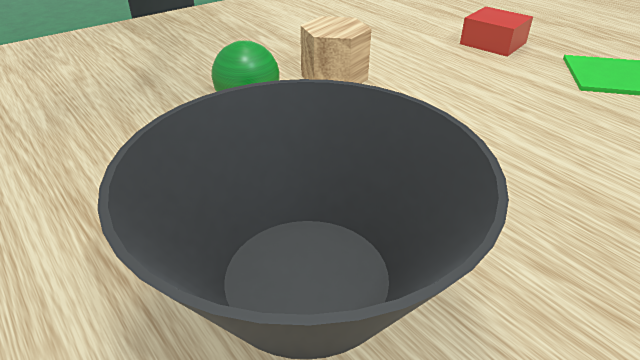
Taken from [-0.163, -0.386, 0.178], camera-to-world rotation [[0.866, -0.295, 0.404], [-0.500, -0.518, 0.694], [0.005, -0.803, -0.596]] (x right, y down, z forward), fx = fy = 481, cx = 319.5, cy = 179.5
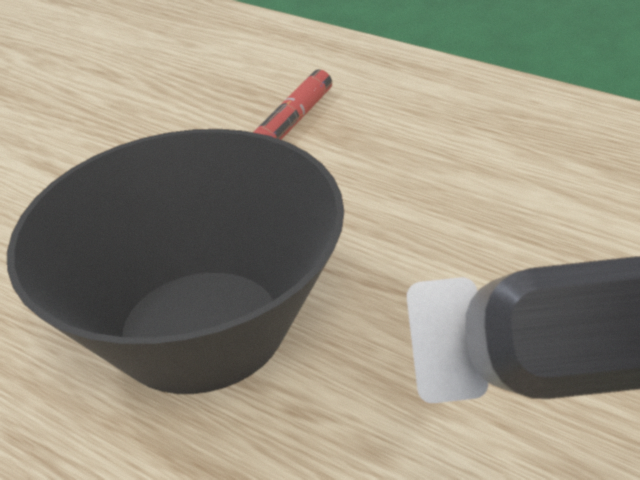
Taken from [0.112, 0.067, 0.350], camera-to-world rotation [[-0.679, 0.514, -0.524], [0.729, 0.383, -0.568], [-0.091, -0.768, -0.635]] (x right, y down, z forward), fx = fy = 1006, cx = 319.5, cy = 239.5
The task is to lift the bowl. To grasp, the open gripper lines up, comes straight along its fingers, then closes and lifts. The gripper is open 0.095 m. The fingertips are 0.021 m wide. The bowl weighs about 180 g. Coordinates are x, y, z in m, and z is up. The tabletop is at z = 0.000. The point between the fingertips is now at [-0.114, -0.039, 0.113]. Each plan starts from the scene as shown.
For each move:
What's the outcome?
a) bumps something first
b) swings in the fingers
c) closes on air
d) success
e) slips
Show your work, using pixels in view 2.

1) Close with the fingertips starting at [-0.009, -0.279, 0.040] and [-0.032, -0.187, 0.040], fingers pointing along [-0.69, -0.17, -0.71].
Open fingertips: [9, 334] and [179, 400]
Their height above the table: 0.040 m
Way in: clear.
The fingers overlap it by 0.012 m from their tips.
They meet a corner or a slope.
That's too steep for friction to hold.
Answer: e

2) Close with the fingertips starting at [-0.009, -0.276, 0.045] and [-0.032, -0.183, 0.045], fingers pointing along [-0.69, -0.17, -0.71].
Open fingertips: [9, 330] and [181, 397]
Their height above the table: 0.045 m
Way in: clear.
The fingers overlap it by 0.017 m from their tips.
They meet a corner or a slope.
That's too steep for friction to hold.
Answer: e
